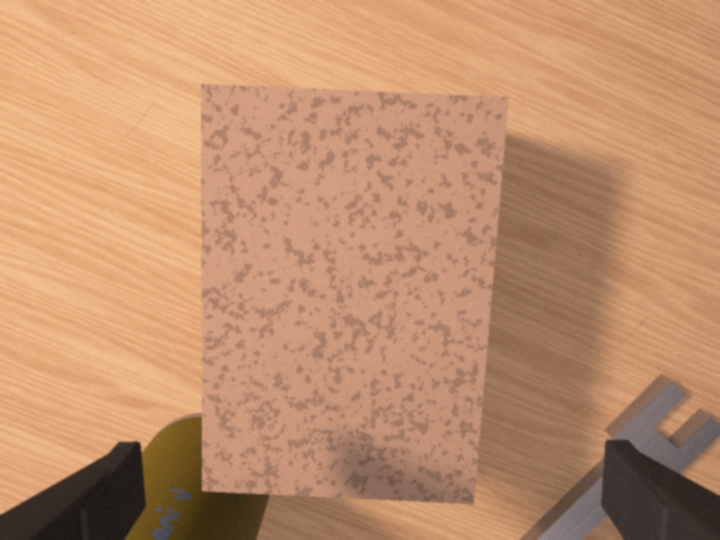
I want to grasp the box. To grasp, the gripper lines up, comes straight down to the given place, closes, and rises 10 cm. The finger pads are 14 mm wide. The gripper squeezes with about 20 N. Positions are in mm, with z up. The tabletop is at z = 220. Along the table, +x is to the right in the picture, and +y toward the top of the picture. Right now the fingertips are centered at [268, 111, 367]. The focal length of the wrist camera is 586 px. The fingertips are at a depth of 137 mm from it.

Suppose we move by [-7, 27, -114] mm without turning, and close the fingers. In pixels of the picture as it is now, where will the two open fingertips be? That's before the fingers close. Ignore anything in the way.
[226, 273] and [482, 270]

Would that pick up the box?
Yes.

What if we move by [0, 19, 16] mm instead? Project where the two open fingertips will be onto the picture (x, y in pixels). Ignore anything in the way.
[107, 429] and [641, 427]

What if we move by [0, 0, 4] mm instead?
[137, 484] and [609, 482]

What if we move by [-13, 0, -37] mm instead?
[149, 409] and [509, 407]

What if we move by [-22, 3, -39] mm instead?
[119, 398] and [475, 396]

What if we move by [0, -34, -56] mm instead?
[213, 480] and [529, 479]

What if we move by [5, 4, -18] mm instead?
[185, 425] and [593, 424]
